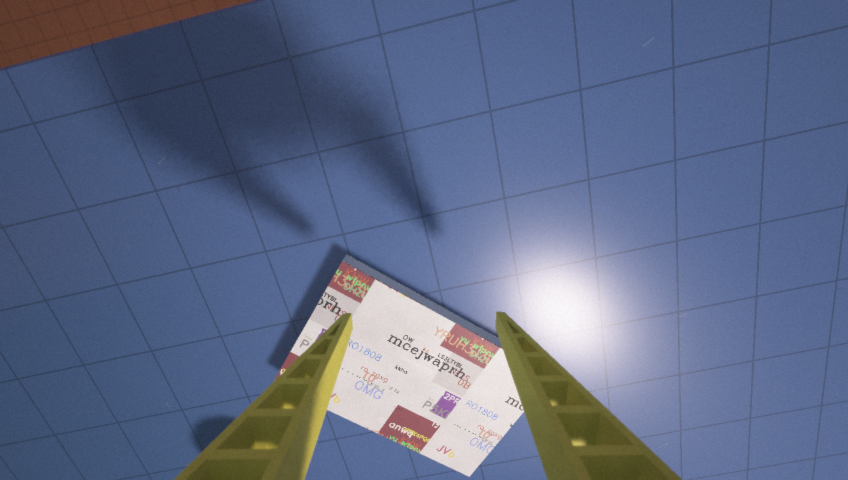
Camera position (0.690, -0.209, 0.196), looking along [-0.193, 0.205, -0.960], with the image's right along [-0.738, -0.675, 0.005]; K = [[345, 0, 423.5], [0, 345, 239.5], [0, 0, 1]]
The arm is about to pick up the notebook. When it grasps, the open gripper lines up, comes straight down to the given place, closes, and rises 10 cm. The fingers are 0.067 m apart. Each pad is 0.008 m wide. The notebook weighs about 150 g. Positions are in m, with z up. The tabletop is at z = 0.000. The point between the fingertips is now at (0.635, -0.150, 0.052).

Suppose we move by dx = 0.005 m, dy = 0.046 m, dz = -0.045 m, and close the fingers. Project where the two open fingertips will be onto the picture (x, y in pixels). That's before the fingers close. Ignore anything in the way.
(313, 327) and (422, 326)

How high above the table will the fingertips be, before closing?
0.007 m

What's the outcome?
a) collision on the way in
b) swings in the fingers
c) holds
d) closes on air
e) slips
a

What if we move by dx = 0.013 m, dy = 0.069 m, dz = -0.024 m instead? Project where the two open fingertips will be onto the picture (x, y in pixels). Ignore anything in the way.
(266, 366) and (384, 365)

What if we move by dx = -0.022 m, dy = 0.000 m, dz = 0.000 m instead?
(387, 348) and (527, 346)

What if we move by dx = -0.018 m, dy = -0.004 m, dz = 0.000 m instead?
(388, 338) and (529, 336)
